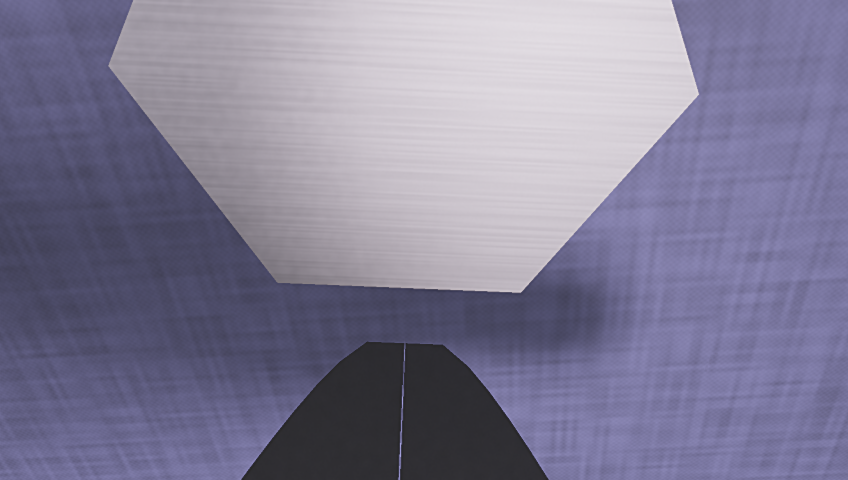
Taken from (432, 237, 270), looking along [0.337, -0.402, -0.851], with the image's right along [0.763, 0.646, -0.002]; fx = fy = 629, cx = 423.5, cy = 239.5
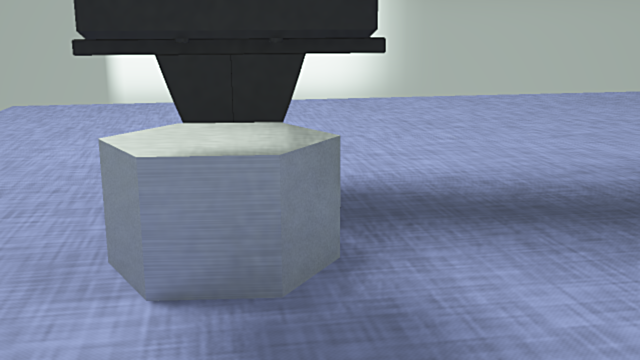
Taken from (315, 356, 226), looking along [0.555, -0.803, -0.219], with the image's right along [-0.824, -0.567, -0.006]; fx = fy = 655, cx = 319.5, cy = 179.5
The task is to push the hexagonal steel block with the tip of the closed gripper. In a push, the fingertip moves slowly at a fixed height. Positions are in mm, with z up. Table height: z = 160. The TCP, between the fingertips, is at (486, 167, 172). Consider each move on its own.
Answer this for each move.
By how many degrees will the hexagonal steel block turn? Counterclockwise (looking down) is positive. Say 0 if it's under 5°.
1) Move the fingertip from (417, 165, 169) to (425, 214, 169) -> -27
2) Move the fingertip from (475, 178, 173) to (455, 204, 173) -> 0
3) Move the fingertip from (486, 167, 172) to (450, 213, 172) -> 0
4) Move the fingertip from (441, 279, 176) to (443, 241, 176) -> 0
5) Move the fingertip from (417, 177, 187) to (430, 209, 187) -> -15
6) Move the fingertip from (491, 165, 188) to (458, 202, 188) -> 0
